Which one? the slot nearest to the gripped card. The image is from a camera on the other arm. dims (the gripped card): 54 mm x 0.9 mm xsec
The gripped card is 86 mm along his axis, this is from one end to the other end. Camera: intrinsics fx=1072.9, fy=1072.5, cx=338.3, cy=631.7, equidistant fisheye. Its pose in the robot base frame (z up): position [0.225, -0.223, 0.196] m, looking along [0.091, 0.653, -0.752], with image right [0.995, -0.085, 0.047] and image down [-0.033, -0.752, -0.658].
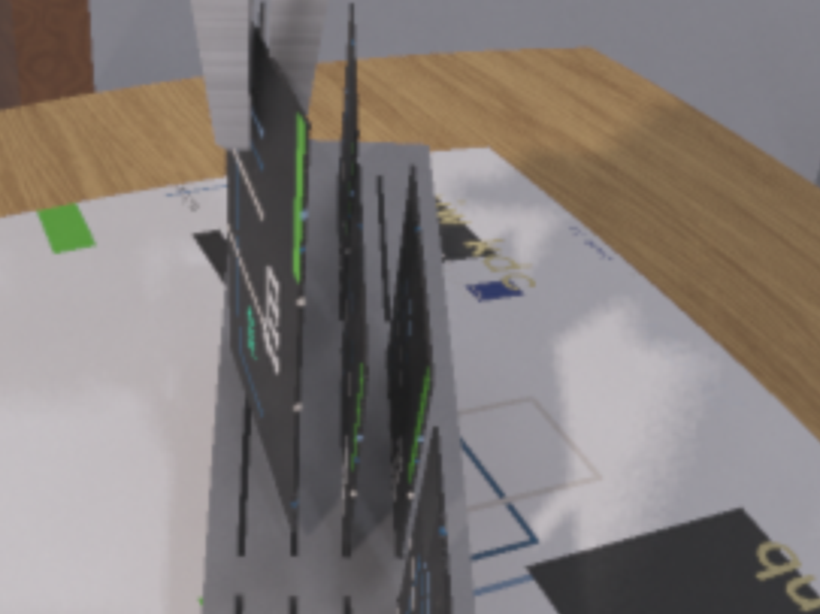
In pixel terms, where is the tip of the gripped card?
(260, 433)
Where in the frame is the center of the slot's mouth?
(246, 442)
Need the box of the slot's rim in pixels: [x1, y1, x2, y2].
[237, 348, 254, 552]
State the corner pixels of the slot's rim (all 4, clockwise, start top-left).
(247, 348), (254, 348), (245, 552), (237, 552)
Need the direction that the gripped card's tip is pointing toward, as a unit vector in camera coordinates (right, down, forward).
[-0.05, 0.55, 0.83]
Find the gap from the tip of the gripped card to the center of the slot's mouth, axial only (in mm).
3 mm
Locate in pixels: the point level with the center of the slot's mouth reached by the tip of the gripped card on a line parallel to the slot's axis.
(260, 442)
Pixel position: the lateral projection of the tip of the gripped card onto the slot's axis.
(245, 433)
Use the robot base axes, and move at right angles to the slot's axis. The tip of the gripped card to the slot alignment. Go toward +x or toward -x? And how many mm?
-x, 3 mm
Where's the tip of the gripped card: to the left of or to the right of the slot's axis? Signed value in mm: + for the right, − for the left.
3
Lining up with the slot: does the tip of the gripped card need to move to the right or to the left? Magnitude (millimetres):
Left, 3 mm
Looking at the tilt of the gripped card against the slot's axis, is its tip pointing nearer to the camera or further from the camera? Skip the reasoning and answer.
Nearer
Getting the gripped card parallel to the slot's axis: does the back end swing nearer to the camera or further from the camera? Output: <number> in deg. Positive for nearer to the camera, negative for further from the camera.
6
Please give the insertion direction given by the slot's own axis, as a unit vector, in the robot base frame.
[0.01, 0.23, -0.97]
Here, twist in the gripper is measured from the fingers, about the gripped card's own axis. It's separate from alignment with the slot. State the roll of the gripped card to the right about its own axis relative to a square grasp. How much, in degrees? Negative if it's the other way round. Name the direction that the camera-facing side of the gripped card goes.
15
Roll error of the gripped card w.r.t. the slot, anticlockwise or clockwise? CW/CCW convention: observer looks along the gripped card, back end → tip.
Anticlockwise
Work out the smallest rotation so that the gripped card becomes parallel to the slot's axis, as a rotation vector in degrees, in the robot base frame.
[6, 0, 0]
